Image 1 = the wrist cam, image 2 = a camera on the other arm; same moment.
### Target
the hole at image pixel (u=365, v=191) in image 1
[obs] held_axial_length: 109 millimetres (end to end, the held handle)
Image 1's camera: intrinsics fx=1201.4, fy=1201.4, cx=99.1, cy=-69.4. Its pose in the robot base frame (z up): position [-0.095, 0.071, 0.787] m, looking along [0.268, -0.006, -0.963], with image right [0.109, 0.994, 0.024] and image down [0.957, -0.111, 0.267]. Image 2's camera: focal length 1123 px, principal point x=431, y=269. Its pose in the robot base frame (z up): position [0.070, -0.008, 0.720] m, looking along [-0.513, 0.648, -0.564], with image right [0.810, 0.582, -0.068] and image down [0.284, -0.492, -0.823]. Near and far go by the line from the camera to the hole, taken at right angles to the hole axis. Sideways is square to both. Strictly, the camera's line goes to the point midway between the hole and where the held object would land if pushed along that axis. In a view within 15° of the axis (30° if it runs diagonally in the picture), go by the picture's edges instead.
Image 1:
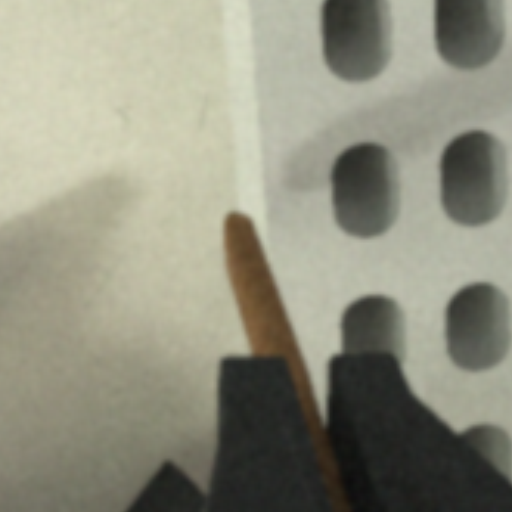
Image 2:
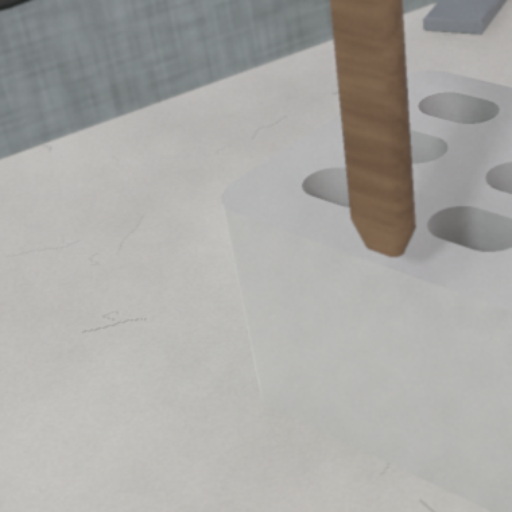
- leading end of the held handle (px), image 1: x=234, y=230
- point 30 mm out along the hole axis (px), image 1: x=426, y=311
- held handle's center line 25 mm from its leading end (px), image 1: x=271, y=339
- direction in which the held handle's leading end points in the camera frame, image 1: [-0.06, -0.27, 0.96]
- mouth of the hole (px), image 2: x=475, y=228
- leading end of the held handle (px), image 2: x=384, y=248
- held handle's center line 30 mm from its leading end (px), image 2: x=367, y=27
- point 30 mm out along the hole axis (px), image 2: x=464, y=32
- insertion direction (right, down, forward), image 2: [0.07, 0.82, 0.56]
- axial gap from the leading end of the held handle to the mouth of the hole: 7.6 mm
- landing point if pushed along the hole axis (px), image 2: x=390, y=296
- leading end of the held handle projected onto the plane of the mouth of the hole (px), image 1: x=227, y=203

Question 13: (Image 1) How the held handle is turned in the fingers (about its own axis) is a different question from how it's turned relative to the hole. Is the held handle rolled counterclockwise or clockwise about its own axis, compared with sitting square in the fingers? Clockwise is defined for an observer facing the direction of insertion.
counterclockwise

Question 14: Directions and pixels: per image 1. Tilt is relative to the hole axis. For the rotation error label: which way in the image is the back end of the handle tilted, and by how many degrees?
Right, 2°

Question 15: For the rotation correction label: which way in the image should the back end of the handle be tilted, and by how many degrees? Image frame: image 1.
Left, 2°
